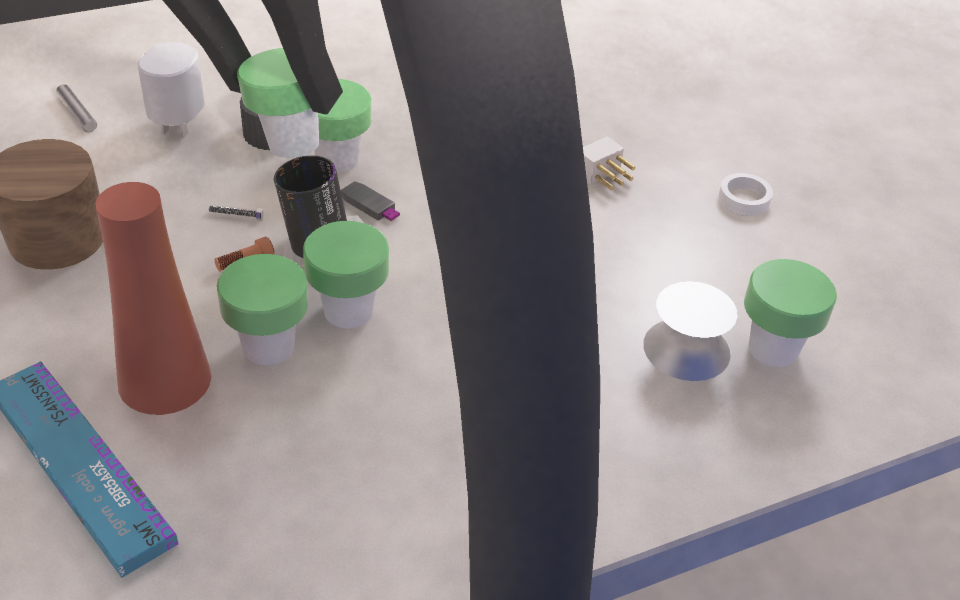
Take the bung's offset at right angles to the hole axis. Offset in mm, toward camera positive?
1.4 mm

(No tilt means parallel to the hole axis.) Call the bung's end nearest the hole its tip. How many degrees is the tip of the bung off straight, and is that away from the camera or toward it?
4°, toward the camera

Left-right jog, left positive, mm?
-1.7 mm

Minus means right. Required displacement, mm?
-1.7 mm

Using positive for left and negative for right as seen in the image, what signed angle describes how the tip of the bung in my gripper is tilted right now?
3°

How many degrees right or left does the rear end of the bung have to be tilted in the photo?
3° left.

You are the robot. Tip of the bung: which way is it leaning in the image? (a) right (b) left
b
